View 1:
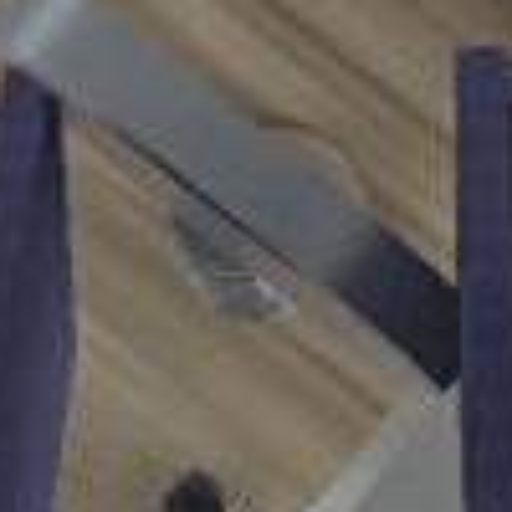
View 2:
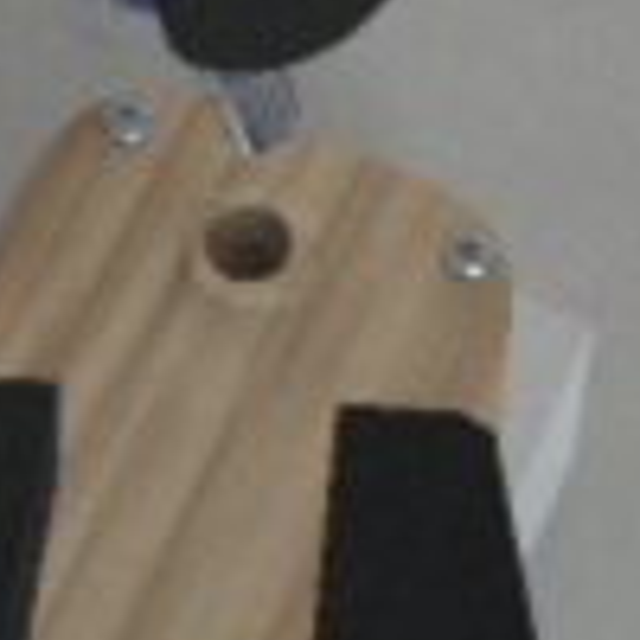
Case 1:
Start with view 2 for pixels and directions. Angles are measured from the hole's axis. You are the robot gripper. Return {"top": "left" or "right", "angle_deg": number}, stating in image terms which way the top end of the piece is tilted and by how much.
{"top": "left", "angle_deg": 11}

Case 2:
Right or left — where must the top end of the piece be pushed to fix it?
It must be pushed to the right.

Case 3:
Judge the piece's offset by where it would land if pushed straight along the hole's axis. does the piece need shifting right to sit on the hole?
no
